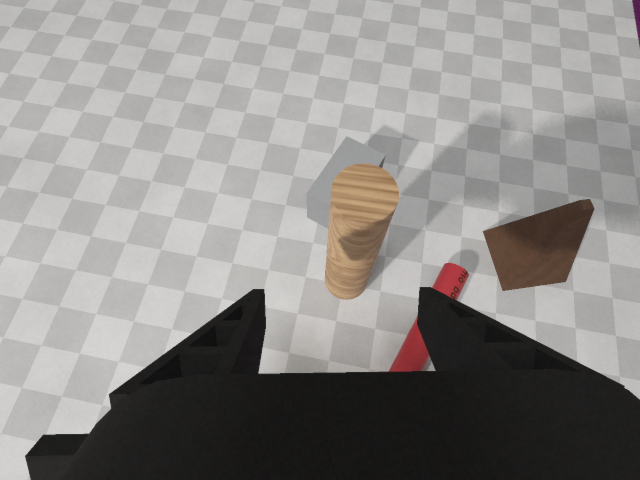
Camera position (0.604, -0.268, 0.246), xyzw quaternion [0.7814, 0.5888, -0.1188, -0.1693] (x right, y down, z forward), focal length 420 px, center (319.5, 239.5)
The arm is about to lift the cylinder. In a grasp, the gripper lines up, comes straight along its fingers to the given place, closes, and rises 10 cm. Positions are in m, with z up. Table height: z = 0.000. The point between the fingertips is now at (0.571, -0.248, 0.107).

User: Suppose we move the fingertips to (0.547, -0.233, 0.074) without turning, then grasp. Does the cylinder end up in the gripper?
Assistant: No

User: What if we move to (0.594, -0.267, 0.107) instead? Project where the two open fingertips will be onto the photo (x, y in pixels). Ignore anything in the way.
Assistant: (223, 391) and (388, 389)

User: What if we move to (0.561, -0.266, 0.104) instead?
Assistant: (208, 297) and (357, 295)

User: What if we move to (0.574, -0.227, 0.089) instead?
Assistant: (327, 310) and (463, 308)

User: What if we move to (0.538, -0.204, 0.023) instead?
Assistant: (344, 270) and (435, 269)

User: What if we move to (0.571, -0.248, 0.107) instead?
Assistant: (265, 307) and (418, 306)

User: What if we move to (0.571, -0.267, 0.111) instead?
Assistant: (208, 320) and (368, 318)
